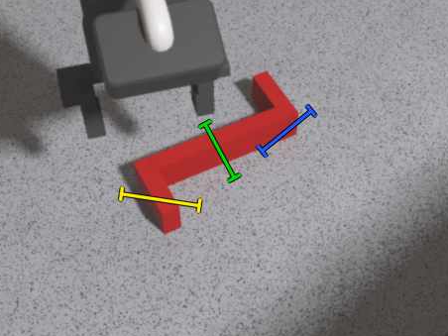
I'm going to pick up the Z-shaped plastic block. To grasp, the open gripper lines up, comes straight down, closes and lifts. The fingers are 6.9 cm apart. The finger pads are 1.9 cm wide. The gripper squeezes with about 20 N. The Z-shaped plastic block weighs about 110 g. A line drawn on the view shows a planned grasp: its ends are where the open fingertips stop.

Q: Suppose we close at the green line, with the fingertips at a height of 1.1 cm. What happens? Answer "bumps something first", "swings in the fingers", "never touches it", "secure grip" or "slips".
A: secure grip
